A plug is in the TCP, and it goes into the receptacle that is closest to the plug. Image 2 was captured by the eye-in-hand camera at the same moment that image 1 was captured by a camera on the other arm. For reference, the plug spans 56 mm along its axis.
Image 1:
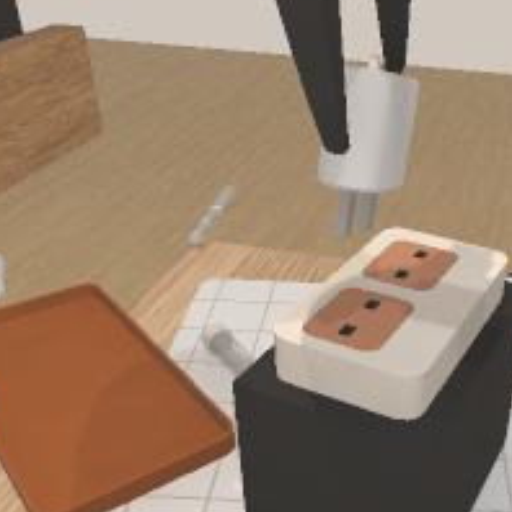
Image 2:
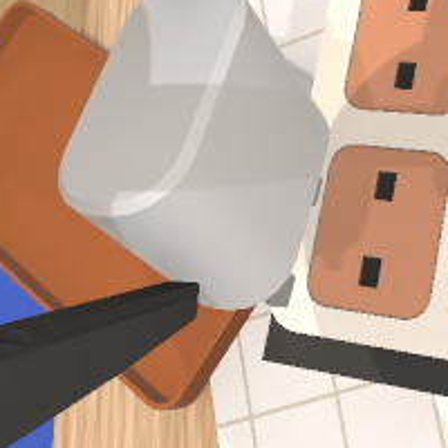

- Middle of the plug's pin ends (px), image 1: (353, 233)
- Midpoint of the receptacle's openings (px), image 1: (359, 317)
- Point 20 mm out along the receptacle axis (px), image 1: (360, 273)
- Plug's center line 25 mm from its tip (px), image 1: (364, 163)
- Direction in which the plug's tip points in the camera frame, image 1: [-0.16, 0.94, 0.31]
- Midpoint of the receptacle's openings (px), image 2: (377, 228)
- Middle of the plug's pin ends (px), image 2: (298, 241)
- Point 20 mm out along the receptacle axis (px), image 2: (344, 215)
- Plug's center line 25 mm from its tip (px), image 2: (243, 182)
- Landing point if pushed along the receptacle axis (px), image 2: (375, 264)
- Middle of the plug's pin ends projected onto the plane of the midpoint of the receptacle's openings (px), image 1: (352, 328)

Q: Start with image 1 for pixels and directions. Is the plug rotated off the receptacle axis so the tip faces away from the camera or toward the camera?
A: Toward

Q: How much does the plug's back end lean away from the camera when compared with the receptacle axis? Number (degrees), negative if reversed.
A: 15

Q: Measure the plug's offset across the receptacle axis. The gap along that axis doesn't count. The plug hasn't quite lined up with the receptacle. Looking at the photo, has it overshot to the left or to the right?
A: It has overshot to the left.

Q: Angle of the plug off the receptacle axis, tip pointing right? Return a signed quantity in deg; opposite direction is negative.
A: -8

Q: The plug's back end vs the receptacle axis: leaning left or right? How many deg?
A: 8° right

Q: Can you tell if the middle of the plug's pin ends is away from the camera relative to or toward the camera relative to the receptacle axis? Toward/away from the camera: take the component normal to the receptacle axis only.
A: Toward

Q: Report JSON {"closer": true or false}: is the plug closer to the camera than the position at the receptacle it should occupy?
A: {"closer": true}

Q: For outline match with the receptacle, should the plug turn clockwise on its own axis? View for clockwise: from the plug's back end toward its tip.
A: Yes

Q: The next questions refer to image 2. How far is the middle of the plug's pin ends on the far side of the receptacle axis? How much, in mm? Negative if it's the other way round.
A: -2.7
